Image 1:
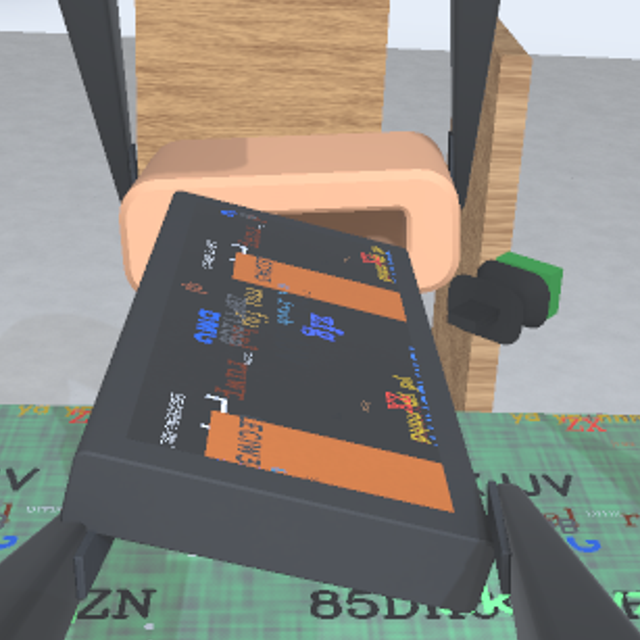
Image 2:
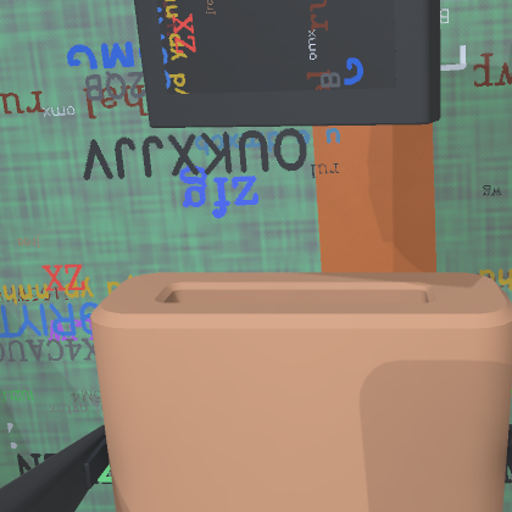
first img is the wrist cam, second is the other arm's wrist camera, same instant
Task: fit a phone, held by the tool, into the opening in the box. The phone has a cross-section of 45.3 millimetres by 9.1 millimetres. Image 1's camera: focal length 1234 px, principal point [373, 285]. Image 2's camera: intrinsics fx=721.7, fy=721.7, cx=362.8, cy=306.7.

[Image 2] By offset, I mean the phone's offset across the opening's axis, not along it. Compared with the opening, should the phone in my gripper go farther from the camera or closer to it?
It should go farther from the camera.
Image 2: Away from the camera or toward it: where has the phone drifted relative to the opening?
Toward it
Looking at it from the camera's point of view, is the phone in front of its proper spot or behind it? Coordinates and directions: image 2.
front
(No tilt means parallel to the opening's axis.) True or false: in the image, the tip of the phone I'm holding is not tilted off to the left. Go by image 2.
True
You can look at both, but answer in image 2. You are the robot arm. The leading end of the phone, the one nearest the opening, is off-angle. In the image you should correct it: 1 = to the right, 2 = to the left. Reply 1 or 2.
2
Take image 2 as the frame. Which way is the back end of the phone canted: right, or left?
It's canted left.
